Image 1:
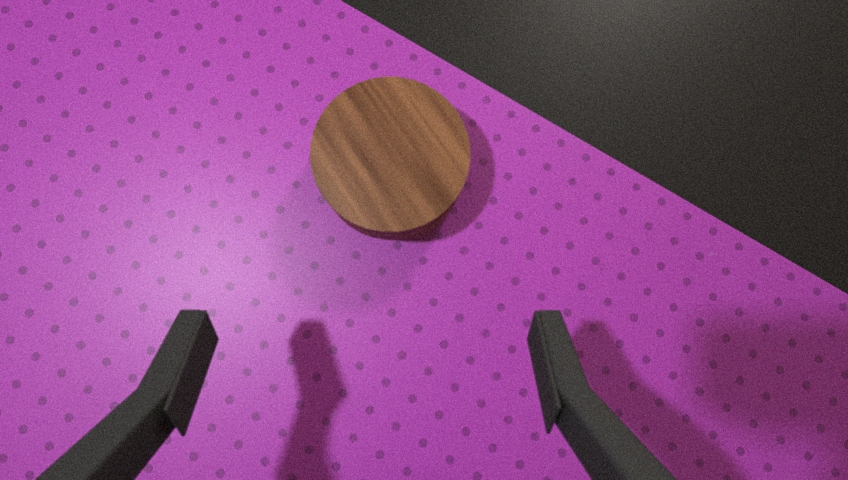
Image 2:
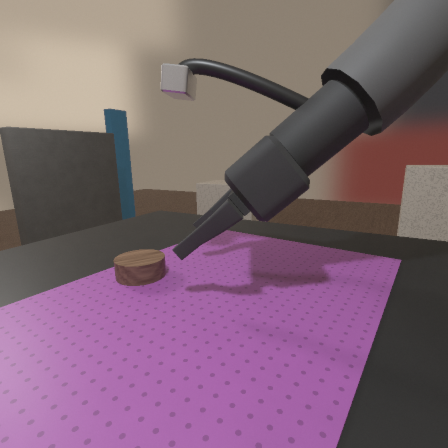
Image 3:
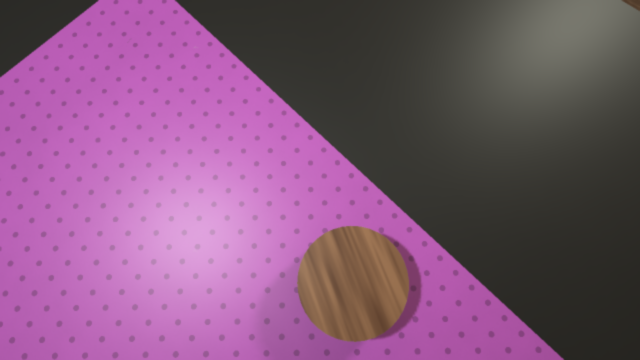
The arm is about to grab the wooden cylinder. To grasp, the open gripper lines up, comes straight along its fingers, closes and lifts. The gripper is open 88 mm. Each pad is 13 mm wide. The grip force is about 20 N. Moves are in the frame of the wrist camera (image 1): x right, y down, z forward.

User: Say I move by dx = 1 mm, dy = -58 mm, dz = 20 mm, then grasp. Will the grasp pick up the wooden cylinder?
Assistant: No.
